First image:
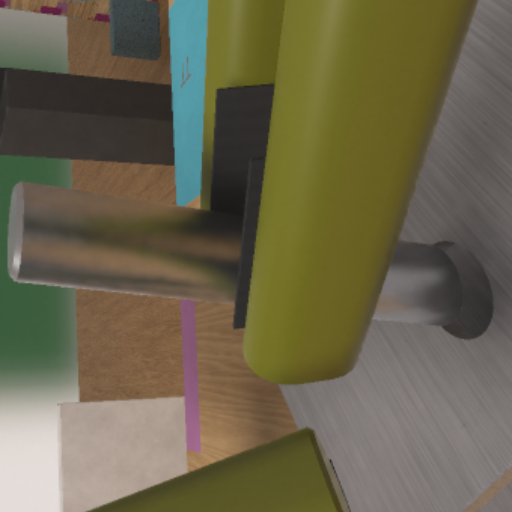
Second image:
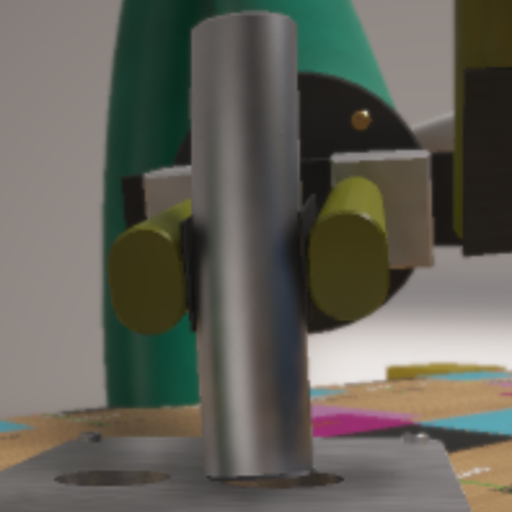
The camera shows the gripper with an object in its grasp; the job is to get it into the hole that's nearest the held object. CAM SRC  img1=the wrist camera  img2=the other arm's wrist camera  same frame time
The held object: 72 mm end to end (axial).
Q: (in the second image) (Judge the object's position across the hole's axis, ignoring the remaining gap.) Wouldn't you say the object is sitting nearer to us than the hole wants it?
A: Yes
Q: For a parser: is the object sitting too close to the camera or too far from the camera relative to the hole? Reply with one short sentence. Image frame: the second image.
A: It is too close to the camera.
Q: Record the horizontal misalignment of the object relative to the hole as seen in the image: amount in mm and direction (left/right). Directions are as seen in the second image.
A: 3 mm left
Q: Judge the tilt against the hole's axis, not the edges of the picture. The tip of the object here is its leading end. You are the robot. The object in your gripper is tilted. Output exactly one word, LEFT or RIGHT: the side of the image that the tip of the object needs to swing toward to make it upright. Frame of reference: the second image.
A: LEFT
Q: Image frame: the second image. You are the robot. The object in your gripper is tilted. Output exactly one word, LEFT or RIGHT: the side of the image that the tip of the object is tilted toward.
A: RIGHT
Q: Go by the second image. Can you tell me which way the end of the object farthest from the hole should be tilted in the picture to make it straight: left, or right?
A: Right
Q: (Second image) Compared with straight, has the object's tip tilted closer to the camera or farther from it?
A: Closer to the camera.
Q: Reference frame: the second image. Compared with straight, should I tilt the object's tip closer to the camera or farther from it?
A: Farther from the camera.
